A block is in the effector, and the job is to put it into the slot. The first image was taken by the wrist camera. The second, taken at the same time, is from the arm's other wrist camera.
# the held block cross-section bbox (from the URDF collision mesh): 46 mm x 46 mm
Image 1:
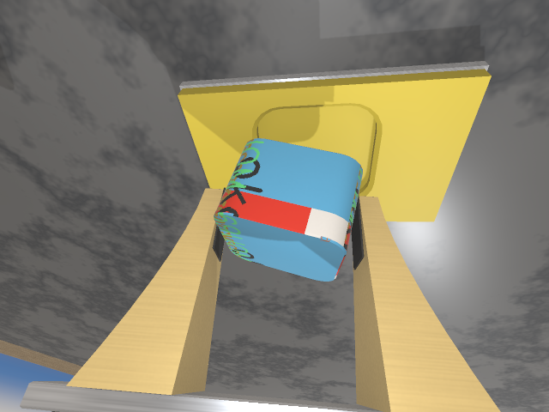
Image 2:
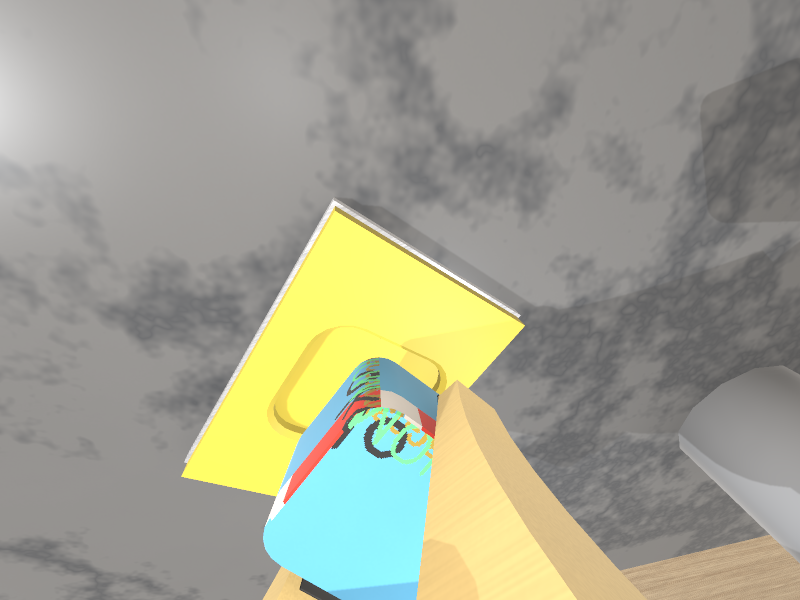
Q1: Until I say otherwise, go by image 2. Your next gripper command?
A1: Tilt the block's rear end 4° right and 19° away from the camera, pivoting on its leading end. Twist it 6° counterclockwise, as seen from its rear end. Move the block 7 mm left. Then guide it straight in.
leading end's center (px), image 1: (301, 181)
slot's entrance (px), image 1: (315, 161)
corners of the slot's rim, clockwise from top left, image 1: (251, 112), (381, 106), (367, 201), (267, 201)
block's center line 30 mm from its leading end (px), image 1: (281, 245)
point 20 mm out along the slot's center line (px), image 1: (314, 189)
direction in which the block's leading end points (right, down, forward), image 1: [0.29, -0.84, 0.45]
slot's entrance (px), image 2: (359, 400)
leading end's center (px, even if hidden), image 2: (385, 440)
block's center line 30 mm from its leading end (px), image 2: (389, 514)
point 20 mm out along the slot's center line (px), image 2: (363, 445)
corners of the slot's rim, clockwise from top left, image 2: (331, 318), (454, 375), (380, 461), (260, 426)
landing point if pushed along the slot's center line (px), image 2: (378, 395)
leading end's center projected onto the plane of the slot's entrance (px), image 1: (303, 152)
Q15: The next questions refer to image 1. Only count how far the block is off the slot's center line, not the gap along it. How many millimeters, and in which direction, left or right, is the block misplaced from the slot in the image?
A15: 6 mm, left
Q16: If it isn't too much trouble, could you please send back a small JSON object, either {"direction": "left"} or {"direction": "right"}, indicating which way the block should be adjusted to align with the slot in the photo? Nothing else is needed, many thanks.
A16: {"direction": "right"}
